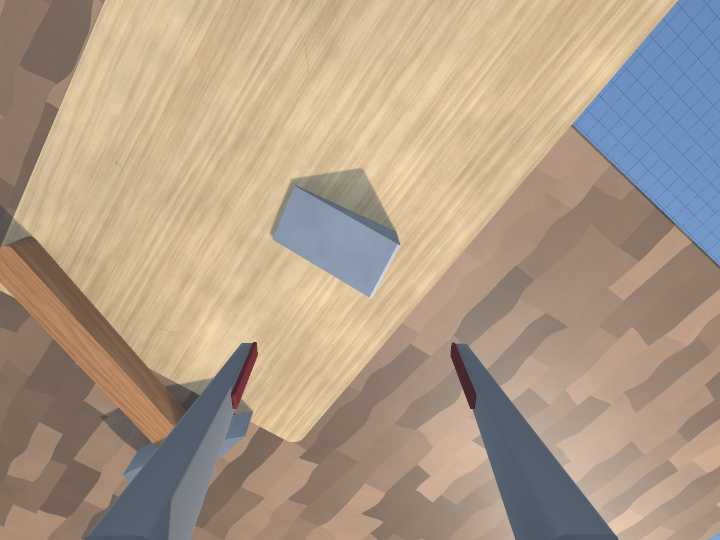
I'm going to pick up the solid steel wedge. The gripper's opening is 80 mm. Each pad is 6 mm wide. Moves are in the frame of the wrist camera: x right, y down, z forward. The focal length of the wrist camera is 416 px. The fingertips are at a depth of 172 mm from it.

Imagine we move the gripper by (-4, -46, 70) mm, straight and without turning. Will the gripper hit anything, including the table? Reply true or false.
false

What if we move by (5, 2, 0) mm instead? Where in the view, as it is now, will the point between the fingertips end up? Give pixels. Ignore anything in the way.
(366, 353)

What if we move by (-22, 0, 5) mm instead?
(303, 346)

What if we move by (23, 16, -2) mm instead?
(409, 389)

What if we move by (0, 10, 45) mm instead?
(355, 350)
